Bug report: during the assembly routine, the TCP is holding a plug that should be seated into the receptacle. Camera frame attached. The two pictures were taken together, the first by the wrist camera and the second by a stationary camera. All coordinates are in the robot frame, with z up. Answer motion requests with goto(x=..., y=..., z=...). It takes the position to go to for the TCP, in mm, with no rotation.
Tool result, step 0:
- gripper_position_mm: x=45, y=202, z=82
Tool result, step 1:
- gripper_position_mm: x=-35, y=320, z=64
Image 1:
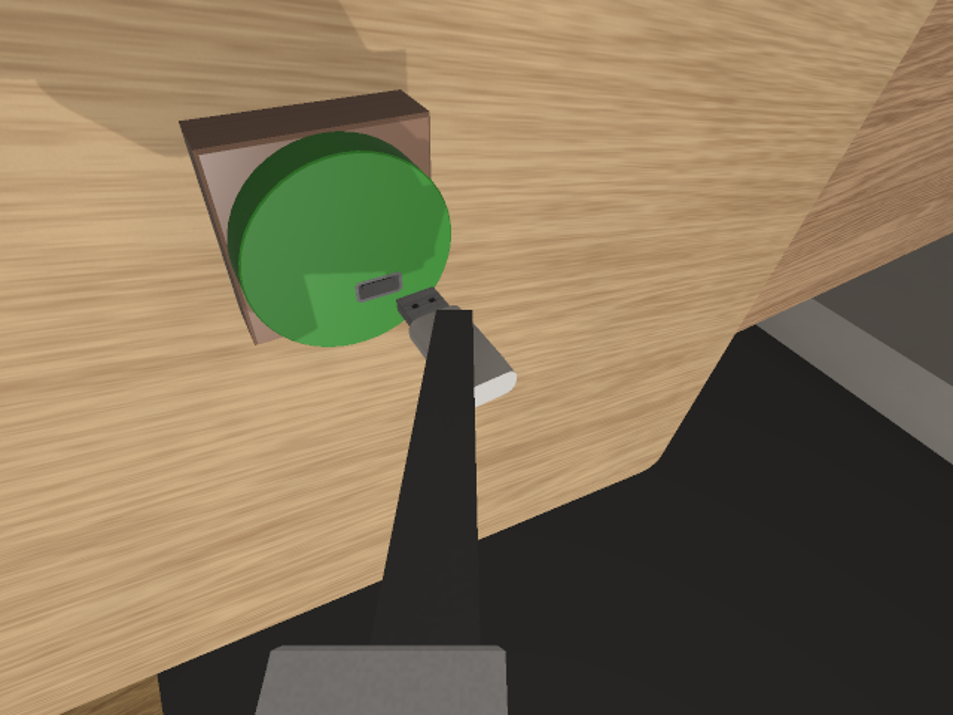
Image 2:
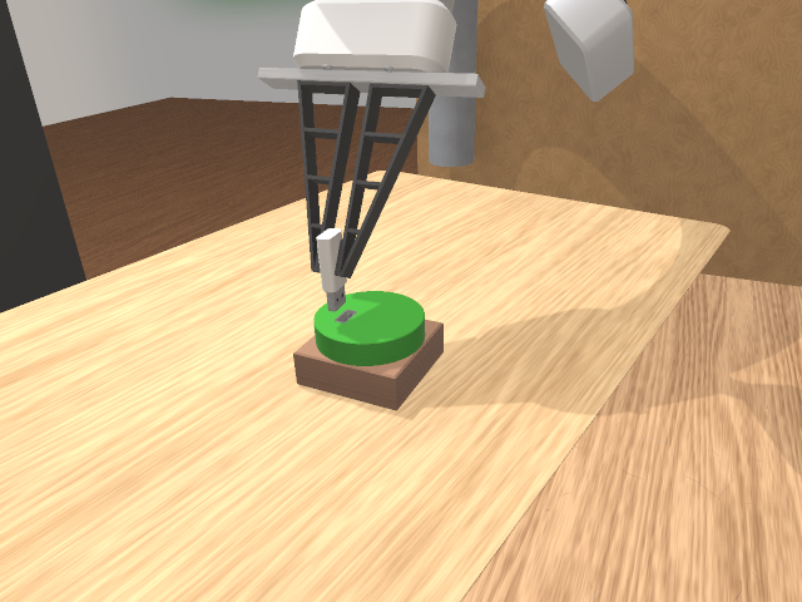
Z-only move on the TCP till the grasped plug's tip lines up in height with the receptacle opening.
goto(x=-35, y=320, z=55)
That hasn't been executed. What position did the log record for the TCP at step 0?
x=45, y=202, z=82
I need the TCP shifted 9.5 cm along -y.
goto(x=-35, y=225, z=64)
